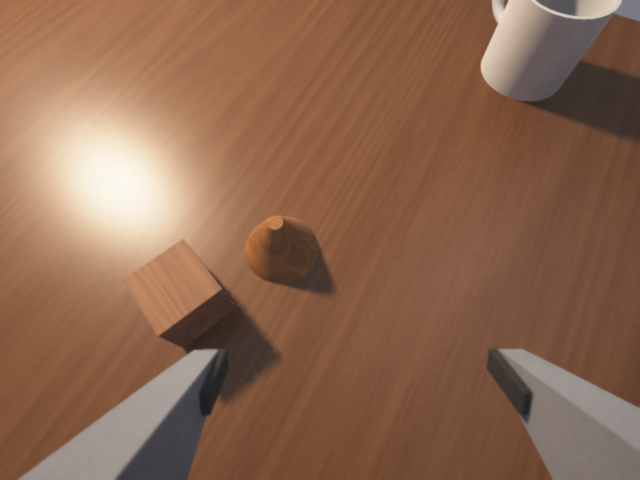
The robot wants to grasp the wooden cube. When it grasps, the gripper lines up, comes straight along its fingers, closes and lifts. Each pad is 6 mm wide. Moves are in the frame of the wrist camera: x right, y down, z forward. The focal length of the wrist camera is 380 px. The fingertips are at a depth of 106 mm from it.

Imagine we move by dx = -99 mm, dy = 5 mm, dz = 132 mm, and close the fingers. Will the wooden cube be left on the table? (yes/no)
no
